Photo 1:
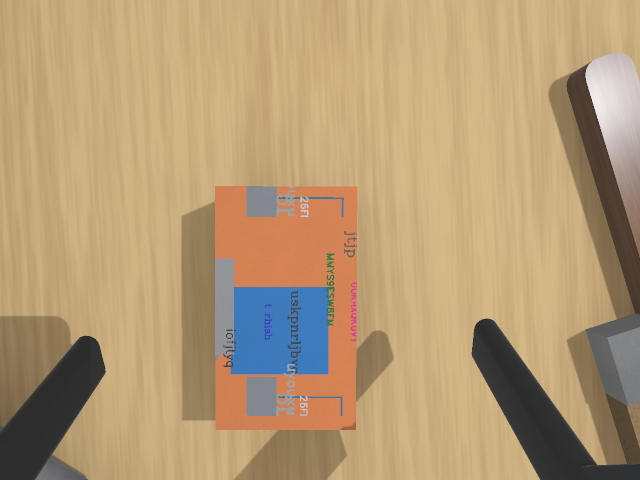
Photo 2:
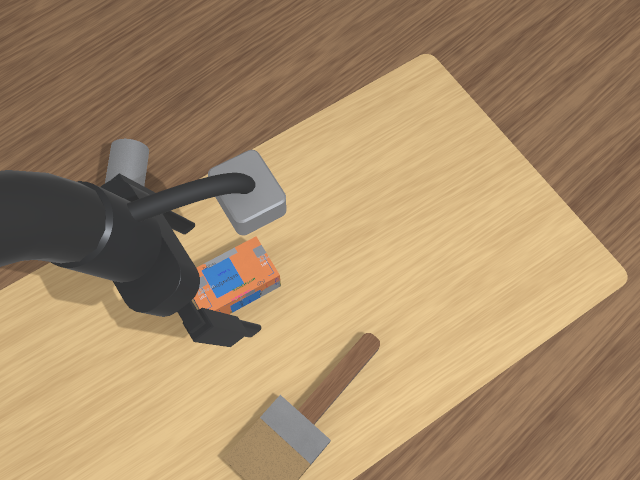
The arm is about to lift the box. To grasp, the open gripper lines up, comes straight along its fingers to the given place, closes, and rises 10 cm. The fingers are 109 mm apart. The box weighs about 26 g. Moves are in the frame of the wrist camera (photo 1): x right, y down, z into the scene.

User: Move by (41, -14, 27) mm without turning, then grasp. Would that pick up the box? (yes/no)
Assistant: no

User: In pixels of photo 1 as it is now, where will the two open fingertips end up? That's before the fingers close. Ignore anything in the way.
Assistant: (256, 296) and (559, 283)
